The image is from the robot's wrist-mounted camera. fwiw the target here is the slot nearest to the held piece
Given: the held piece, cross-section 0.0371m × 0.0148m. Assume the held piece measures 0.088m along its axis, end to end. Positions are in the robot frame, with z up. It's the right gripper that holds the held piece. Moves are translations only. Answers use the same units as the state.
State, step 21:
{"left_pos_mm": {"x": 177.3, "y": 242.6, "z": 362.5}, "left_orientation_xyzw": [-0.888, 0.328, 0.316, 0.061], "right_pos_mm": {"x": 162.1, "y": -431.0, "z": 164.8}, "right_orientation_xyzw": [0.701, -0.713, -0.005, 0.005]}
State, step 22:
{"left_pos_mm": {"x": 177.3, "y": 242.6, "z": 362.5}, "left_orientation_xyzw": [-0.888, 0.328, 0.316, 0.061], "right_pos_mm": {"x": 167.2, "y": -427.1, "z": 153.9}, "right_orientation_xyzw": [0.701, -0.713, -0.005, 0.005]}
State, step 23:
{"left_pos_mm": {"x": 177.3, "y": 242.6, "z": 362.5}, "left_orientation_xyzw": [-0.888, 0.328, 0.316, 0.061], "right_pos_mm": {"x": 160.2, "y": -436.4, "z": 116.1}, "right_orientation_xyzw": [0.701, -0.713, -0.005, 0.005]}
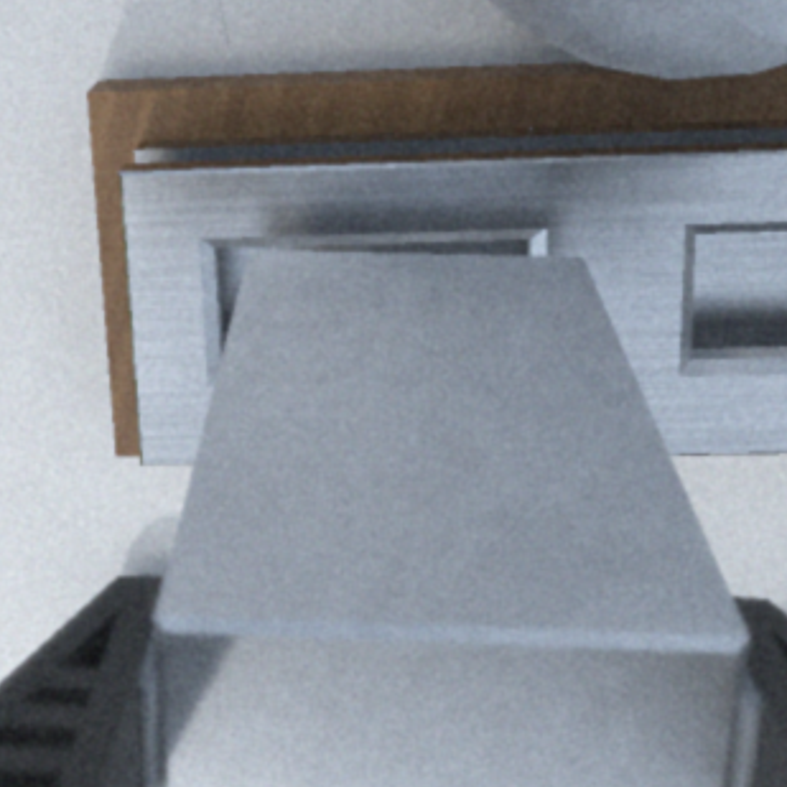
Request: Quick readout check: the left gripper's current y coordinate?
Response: 242.6 mm
